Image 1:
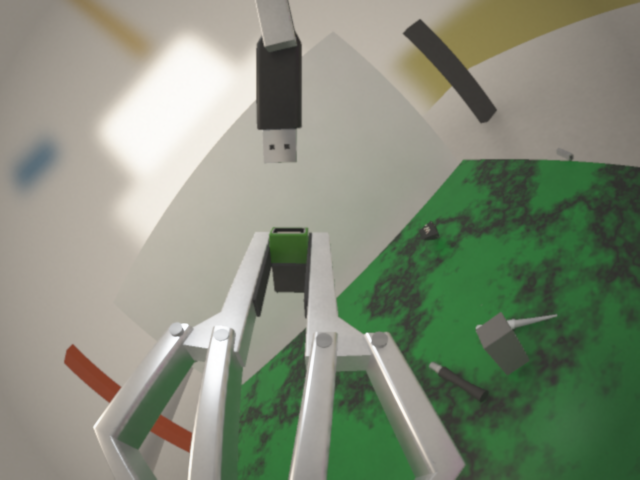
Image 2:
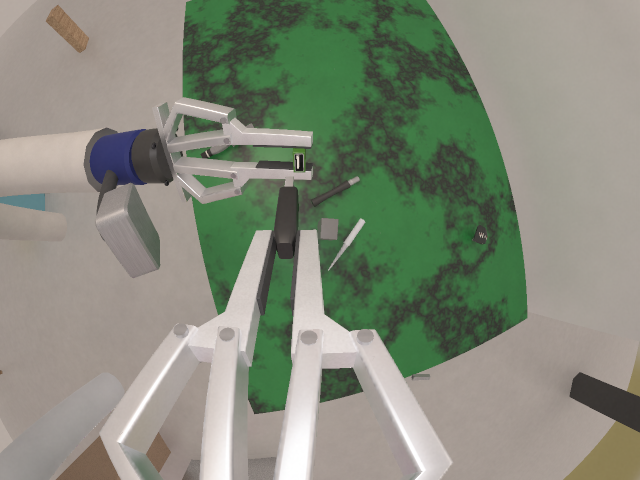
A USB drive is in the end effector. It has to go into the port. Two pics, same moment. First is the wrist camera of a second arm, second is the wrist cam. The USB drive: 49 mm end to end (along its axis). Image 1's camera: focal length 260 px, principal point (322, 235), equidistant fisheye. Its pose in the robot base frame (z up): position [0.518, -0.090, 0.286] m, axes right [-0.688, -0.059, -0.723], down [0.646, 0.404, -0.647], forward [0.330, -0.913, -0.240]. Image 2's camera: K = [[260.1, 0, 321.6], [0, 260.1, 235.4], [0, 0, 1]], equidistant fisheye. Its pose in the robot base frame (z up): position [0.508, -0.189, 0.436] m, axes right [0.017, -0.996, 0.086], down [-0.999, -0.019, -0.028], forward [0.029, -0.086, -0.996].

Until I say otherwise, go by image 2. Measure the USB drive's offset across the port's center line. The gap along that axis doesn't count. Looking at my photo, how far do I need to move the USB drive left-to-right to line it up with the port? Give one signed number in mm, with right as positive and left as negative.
+4 mm
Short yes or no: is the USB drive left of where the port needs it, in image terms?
Yes
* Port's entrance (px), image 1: (288, 230)
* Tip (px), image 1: (280, 162)
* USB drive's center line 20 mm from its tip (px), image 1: (279, 106)
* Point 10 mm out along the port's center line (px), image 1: (287, 207)
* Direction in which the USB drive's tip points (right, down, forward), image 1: [0.00, 0.91, 0.41]
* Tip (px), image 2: (290, 185)
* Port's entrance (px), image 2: (299, 162)
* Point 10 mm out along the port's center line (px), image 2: (298, 170)
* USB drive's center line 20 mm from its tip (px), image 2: (288, 207)
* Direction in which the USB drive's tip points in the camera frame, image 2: [-0.05, -0.71, 0.71]
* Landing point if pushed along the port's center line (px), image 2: (292, 161)
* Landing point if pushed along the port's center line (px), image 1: (284, 234)
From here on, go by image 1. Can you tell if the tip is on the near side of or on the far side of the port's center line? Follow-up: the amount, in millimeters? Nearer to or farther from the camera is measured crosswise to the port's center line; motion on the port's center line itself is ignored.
4 mm to the near side
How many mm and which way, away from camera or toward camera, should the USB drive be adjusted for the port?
4 mm away from the camera.
